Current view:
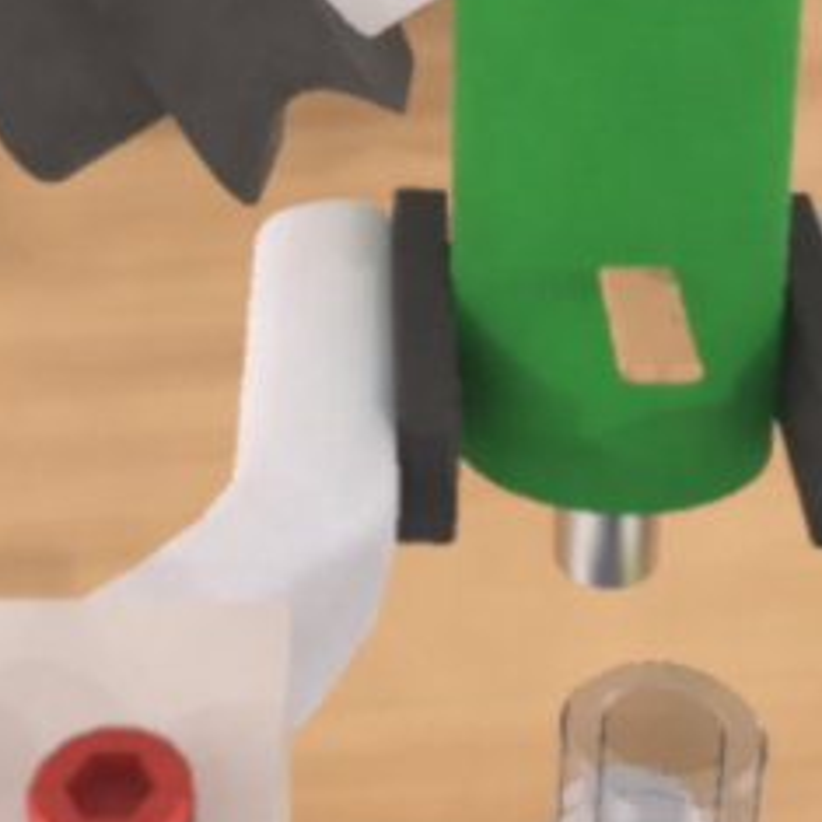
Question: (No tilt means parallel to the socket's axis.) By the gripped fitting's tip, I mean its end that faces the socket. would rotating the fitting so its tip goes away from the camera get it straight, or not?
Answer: yes
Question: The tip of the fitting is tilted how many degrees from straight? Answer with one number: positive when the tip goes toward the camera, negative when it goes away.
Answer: +2°
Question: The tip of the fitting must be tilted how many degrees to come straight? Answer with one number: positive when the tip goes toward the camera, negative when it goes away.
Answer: -2°
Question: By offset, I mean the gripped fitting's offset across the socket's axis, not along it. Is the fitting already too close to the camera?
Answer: No
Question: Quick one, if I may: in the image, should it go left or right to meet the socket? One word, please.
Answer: right
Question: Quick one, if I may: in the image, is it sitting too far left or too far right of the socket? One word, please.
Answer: left
